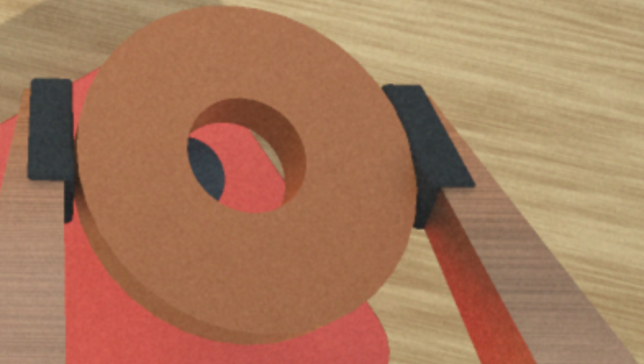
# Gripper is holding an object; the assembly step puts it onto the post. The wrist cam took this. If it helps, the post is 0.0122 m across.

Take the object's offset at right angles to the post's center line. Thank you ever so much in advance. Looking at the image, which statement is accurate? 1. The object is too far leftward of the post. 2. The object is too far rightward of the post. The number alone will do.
2

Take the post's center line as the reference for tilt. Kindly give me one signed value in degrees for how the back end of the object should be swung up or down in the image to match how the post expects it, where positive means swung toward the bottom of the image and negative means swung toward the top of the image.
+8.5°

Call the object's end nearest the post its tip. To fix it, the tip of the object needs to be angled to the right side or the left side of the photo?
It needs to be angled to the right side.
